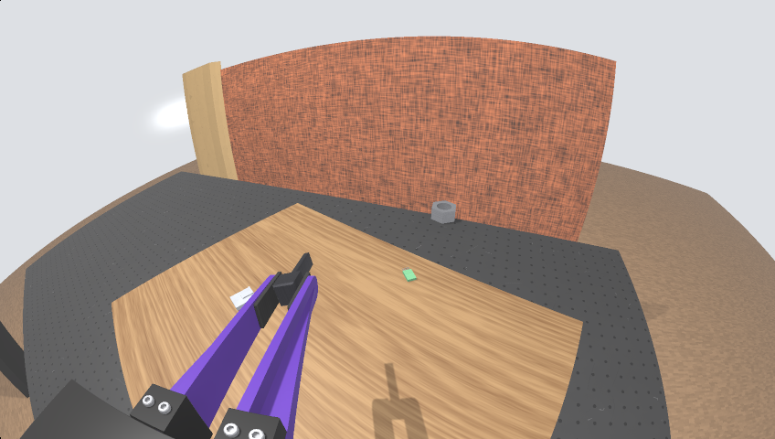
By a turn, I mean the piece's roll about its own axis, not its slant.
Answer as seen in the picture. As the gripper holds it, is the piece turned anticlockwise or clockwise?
Anticlockwise
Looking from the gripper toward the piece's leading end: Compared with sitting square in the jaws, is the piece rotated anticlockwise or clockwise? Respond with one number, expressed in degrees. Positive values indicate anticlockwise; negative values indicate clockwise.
12
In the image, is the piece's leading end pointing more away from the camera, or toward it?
Away
